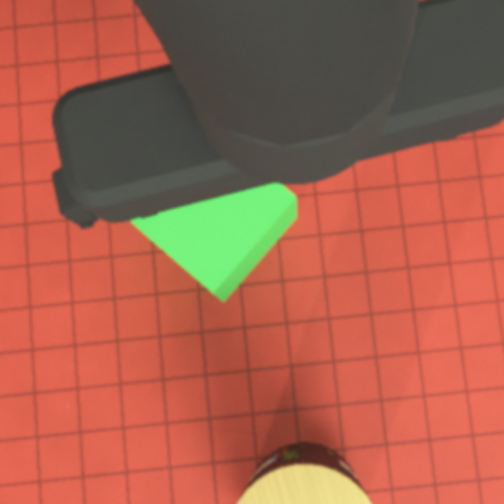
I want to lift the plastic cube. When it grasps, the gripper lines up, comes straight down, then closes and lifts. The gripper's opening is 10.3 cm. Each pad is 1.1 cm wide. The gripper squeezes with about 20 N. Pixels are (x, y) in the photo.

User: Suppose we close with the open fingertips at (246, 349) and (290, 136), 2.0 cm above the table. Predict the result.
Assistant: It slips out as the fingers close.
